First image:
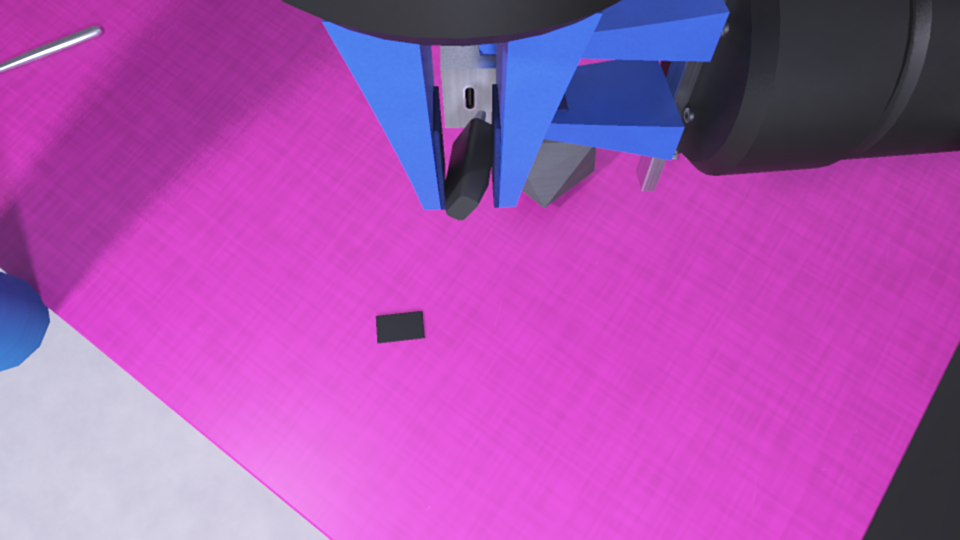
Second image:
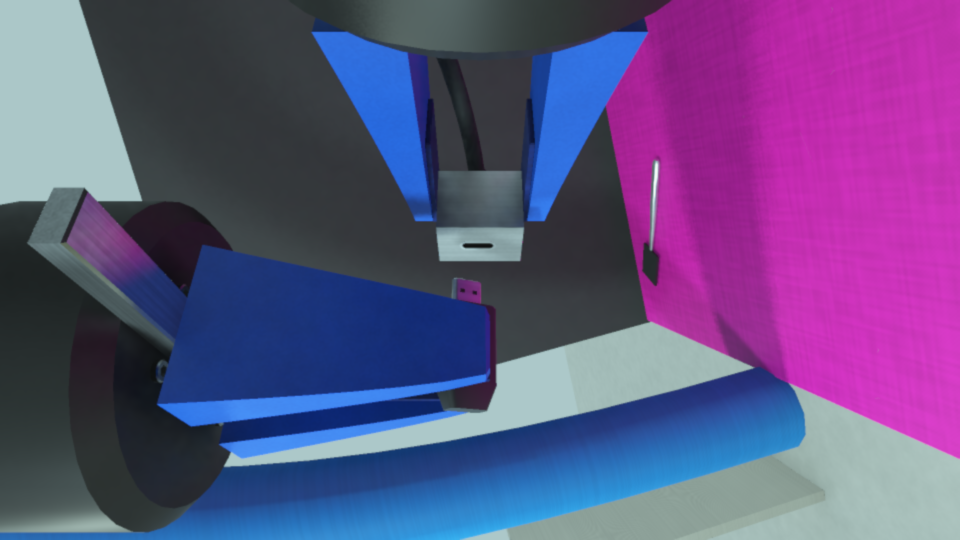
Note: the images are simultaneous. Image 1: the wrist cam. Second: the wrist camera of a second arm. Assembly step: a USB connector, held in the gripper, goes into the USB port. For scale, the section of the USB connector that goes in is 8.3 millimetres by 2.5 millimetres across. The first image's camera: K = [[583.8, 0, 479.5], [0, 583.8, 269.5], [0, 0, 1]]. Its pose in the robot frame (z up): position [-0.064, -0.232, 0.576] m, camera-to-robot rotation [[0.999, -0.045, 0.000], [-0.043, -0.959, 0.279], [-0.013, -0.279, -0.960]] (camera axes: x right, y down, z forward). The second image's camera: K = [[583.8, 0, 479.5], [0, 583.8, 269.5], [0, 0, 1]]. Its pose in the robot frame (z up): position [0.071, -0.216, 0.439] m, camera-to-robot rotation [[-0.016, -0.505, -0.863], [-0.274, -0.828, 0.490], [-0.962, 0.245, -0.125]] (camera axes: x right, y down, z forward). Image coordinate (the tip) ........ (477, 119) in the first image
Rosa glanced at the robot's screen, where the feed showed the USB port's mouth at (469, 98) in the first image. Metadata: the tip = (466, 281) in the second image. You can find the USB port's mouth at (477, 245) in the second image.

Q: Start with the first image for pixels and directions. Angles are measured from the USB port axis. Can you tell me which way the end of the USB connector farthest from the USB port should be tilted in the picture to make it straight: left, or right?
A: Right

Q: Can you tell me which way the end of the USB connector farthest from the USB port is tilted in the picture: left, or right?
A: Left

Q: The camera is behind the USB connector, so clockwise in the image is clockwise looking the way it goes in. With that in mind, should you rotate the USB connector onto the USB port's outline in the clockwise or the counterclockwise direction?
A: Rotate it in the counterclockwise direction.

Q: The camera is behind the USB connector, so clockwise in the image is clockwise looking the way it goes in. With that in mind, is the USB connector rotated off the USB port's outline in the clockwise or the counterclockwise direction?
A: It's rotated off in the clockwise direction.

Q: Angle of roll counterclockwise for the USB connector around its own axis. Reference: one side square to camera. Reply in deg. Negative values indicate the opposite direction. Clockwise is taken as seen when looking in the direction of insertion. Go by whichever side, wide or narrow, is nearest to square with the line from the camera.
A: -22

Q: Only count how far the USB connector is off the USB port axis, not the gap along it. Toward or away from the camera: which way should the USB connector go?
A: Away from the camera

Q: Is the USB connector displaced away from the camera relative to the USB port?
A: No

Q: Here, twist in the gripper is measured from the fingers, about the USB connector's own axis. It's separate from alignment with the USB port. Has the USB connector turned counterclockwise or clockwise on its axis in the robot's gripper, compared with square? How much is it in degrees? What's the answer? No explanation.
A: clockwise, 30 deg

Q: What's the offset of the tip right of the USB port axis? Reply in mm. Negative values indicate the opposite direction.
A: +1.9

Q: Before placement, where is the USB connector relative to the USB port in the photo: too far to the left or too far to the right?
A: It's too far to the right.
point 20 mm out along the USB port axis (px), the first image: (471, 145)
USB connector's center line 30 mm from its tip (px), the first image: (463, 198)
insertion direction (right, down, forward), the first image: [-0.04, -0.85, 0.53]
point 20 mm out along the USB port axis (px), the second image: (477, 310)
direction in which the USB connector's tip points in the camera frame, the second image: [0.00, -0.93, 0.37]
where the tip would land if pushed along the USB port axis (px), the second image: (467, 241)
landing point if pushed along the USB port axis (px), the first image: (475, 90)

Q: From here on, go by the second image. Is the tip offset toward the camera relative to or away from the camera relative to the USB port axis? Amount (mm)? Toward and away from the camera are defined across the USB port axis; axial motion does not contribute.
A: toward, 1.8 mm
